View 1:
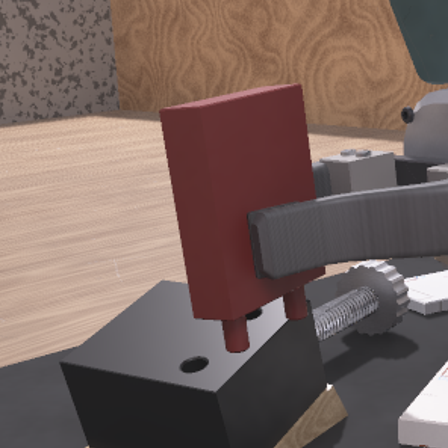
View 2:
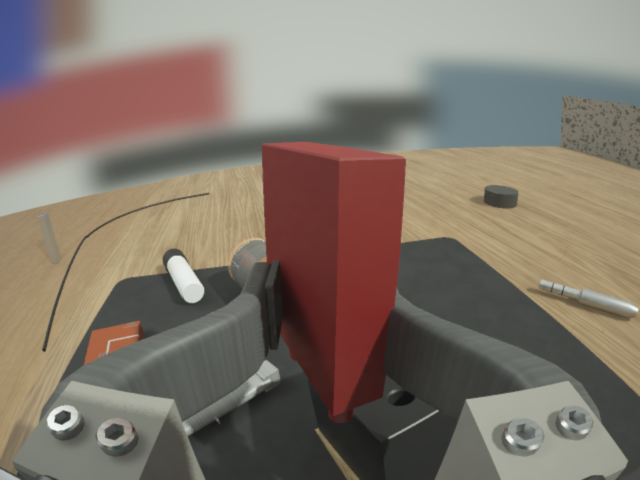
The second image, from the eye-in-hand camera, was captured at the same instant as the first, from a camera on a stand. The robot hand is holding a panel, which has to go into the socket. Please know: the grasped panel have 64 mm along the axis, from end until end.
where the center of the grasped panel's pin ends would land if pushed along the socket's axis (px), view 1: [272, 348]

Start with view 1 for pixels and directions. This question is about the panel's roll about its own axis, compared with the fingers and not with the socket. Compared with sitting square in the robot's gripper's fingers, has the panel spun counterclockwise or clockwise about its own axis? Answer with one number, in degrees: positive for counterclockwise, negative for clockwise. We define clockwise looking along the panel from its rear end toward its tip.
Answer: 25
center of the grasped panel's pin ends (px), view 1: [268, 333]
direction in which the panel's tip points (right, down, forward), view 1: [0.12, 0.95, 0.28]

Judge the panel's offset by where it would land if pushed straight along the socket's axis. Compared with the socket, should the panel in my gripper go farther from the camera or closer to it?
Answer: It should go farther from the camera.

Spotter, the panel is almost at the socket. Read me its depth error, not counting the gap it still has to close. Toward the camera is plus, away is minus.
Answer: +12.1 mm
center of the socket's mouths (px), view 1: [222, 338]
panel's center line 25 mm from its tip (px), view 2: [318, 309]
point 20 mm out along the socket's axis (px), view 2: [366, 319]
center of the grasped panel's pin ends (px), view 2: [318, 383]

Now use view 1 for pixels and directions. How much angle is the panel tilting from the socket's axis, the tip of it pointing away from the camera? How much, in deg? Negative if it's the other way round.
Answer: -13
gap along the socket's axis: 5.0 mm
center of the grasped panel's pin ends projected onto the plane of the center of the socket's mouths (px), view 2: [321, 397]
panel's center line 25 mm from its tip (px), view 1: [255, 244]
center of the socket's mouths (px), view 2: [374, 377]
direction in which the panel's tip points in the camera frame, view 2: [0.00, 0.94, 0.33]

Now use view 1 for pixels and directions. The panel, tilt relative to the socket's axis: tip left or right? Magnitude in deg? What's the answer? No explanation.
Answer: 5° left

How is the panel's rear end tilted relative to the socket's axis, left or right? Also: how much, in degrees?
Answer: 5° right

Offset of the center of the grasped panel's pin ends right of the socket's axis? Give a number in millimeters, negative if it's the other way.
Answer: 12.7

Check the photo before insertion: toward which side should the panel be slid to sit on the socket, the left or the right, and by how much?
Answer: The left, 12.7 mm
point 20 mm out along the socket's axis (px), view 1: [206, 276]
